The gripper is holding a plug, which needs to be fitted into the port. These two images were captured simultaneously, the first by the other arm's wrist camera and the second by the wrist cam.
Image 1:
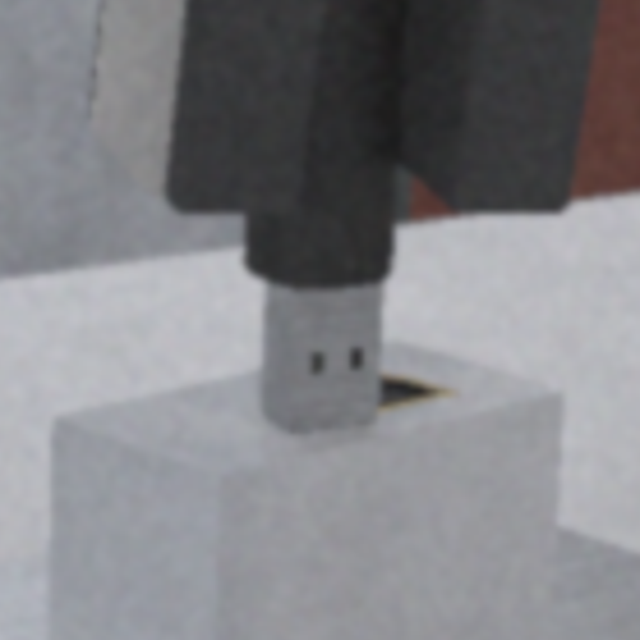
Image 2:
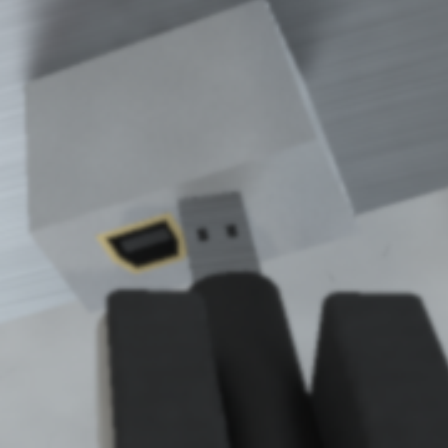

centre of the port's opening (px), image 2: (146, 245)
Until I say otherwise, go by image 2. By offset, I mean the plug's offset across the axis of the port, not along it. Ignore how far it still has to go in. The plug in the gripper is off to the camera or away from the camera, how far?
To the camera, 5.0 mm.
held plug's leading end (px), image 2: (210, 212)
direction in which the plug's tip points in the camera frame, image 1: [-0.03, 0.96, 0.26]
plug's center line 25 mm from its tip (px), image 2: (256, 412)
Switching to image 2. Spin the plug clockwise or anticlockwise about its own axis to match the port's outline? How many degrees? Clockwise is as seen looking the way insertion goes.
anticlockwise, 16°
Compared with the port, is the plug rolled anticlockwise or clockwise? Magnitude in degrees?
clockwise, 16°
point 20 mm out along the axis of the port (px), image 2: (170, 398)
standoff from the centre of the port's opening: 0.2 mm
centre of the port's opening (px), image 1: (375, 390)
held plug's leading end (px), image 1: (311, 417)
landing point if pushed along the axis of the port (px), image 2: (210, 211)
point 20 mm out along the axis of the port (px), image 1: (386, 155)
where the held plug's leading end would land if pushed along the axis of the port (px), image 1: (311, 418)
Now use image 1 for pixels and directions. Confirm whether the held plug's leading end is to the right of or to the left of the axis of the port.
left
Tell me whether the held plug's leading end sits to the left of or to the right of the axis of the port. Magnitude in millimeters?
left, 5.1 mm
